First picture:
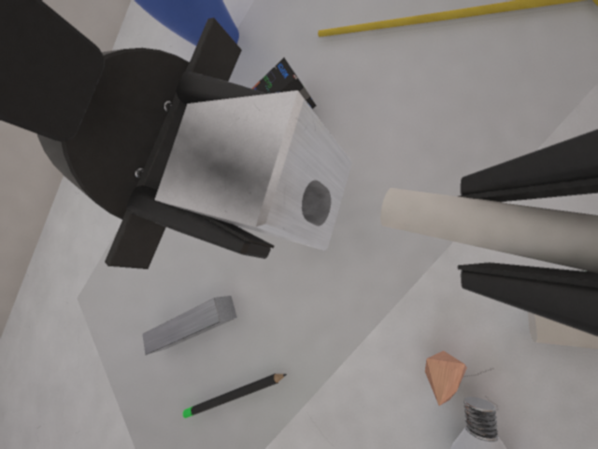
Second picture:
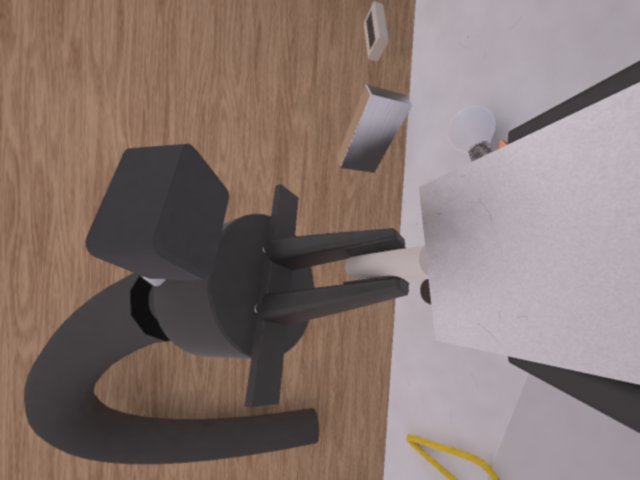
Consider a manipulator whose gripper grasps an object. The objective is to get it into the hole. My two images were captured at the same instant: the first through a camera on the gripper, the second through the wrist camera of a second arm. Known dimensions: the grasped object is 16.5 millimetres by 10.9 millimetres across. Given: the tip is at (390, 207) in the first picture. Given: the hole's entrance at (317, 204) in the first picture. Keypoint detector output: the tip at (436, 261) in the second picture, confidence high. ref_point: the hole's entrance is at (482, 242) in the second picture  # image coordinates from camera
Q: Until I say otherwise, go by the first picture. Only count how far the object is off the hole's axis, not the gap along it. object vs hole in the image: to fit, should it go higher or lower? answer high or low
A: low

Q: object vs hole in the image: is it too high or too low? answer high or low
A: high

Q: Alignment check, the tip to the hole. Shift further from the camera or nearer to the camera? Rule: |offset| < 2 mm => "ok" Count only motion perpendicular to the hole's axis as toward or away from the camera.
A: Nearer

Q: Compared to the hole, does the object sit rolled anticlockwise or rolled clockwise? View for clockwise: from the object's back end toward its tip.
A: Anticlockwise

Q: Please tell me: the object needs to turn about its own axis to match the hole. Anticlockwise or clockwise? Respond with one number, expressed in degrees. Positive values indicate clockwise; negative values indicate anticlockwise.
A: 13

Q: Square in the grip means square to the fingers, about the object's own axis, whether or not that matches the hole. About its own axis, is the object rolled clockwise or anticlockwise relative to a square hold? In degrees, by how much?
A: 1° anticlockwise

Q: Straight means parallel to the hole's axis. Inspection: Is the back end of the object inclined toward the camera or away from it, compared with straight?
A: The back end is inclined 2° toward the camera.

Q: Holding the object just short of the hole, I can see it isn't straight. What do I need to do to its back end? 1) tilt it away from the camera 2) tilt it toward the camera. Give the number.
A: 1

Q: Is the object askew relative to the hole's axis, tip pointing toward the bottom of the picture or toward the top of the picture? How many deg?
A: 1° up

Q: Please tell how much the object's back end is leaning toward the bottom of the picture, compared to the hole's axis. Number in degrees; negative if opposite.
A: 1
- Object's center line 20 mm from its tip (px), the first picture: (470, 222)
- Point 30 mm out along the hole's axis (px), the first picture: (416, 221)
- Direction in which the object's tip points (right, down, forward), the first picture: [-0.80, -0.23, 0.56]
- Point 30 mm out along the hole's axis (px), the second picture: (408, 255)
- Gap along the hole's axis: 21 mm
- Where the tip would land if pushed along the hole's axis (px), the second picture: (495, 254)
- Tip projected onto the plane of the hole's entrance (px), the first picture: (326, 198)

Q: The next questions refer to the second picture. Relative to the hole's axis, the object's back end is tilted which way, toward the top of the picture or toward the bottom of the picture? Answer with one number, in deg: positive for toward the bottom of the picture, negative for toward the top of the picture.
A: -2

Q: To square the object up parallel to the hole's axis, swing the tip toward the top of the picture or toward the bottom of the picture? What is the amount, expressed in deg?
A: 2° up
